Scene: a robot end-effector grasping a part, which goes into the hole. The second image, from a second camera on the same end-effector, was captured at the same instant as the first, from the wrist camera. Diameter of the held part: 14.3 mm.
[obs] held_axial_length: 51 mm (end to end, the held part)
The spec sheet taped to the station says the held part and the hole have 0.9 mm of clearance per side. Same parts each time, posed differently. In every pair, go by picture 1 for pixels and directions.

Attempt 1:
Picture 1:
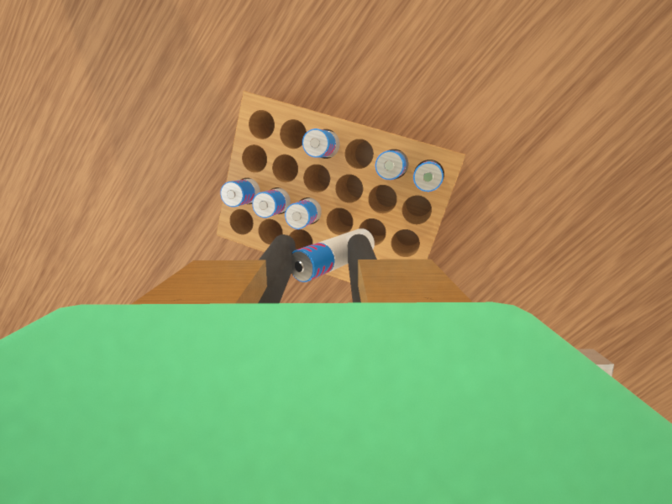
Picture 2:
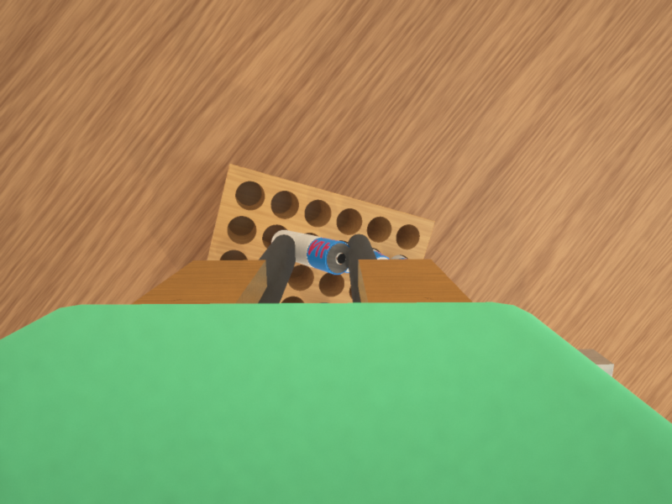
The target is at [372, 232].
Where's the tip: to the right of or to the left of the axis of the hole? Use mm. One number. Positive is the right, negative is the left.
-1
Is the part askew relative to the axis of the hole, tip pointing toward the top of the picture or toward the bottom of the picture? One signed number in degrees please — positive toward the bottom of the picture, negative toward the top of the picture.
-2
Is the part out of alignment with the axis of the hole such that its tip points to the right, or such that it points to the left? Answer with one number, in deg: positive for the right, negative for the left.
22
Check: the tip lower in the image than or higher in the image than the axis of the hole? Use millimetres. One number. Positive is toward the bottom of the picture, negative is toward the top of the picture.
1
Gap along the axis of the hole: 22 mm

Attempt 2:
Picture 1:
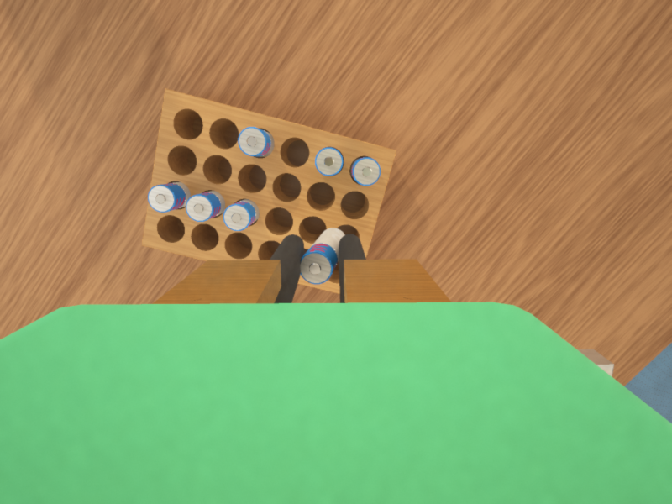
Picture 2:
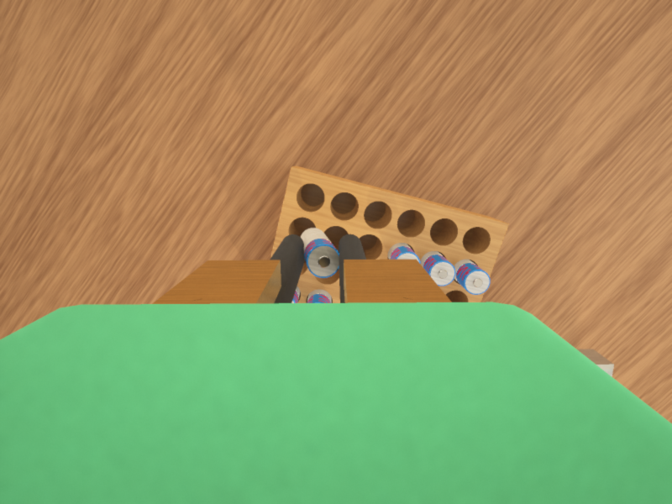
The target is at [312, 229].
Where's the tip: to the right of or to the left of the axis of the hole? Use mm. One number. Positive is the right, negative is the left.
12
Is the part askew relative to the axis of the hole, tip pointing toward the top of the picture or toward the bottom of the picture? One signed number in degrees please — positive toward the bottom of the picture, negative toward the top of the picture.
-2
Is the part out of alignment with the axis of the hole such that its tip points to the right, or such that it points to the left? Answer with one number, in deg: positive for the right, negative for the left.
8
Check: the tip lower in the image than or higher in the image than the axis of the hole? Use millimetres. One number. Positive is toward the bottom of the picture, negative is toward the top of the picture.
3
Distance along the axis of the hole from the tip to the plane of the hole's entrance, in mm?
Hard to tell at this size: probably 4 to 28 mm. A closer look would settle it.

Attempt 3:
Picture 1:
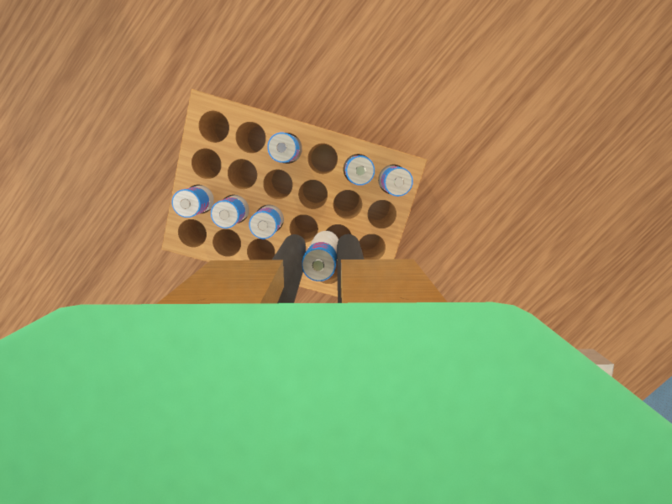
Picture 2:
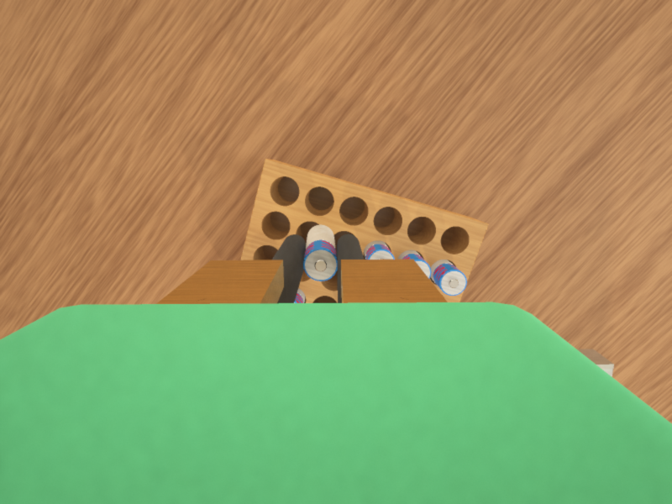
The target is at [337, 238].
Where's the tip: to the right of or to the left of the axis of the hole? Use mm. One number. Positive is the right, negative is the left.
-6
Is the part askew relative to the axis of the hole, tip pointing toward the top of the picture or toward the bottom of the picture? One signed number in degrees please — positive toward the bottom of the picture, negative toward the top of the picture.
3
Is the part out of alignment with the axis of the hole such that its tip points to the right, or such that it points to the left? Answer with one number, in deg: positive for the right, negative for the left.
2
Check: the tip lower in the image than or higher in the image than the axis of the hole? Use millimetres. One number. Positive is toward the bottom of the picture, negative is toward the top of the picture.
1
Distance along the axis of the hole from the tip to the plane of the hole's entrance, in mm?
Hard to tell at this size: probably 0 to 21 mm. A closer look would settle it.
